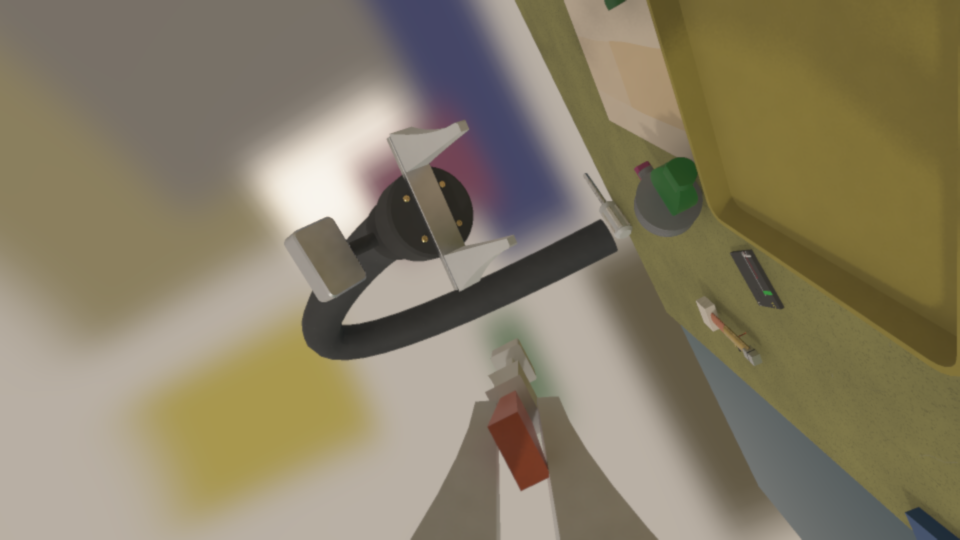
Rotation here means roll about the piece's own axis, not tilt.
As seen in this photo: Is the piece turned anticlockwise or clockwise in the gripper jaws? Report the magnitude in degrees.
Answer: 23° anticlockwise

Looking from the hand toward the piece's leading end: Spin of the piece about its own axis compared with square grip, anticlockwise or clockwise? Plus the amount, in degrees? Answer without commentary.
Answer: 23° anticlockwise

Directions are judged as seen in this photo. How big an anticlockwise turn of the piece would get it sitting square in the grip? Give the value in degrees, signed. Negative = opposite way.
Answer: -23

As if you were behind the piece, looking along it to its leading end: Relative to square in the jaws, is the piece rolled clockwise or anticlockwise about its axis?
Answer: Anticlockwise
